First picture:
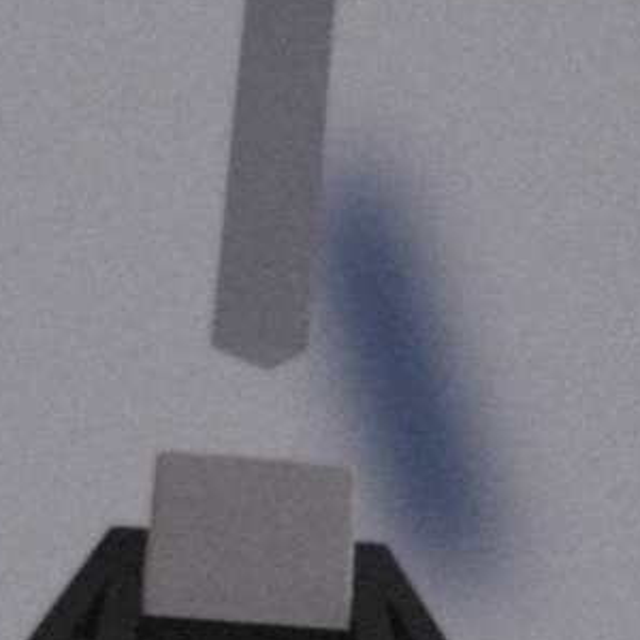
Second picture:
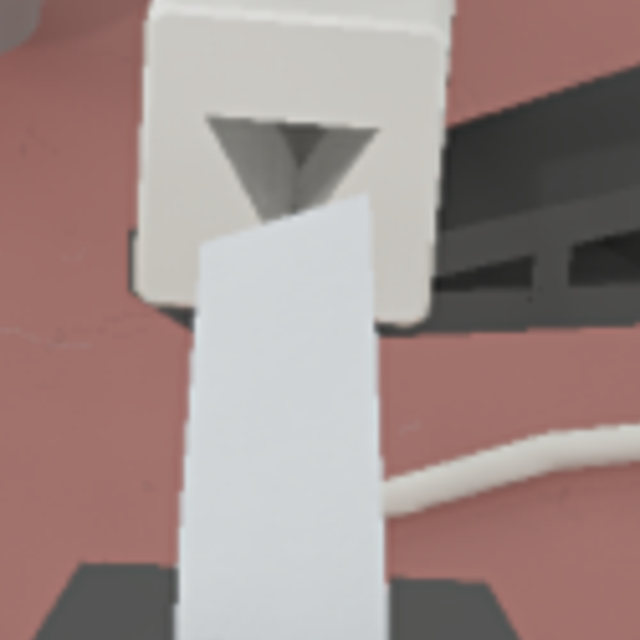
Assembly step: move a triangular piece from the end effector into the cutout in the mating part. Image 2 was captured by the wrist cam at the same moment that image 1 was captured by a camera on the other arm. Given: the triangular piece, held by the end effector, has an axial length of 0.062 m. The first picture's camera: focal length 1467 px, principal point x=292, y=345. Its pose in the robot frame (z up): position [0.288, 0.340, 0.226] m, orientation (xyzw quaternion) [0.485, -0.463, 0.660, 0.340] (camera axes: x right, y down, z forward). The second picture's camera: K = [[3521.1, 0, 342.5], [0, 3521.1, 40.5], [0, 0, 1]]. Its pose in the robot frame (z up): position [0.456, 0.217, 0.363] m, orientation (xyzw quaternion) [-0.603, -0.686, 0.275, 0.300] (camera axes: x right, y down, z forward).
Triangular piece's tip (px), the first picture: x=261, y=357
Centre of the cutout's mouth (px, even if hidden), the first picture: x=255, y=479
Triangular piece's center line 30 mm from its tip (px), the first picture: x=288, y=61
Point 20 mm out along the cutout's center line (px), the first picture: x=271, y=274
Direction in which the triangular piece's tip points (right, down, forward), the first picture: [-0.08, 0.96, -0.28]
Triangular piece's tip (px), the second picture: x=301, y=262
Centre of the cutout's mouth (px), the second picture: x=288, y=169
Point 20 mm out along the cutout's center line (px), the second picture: x=258, y=329
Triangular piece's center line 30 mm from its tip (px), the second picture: x=299, y=549
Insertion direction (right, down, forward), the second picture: [0.06, -0.35, 0.94]
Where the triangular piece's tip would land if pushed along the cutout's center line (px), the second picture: x=315, y=176
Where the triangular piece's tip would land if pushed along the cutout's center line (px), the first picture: x=252, y=474
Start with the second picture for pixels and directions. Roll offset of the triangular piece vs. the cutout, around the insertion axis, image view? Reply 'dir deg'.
ccw 21.8
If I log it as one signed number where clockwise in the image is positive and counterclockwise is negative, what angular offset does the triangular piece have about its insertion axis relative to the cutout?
-21.8°
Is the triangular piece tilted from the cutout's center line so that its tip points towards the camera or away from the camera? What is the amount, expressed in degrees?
Away, 1.0°
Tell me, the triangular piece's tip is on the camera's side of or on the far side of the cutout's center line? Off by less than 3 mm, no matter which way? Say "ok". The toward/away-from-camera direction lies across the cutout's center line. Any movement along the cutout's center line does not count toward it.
ok
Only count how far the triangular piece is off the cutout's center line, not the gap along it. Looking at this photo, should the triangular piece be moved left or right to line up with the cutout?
It should be moved left.
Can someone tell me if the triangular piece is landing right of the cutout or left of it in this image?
It's landing right of it.
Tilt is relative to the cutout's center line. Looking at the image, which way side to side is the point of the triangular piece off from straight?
Left
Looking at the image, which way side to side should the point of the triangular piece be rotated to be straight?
Right
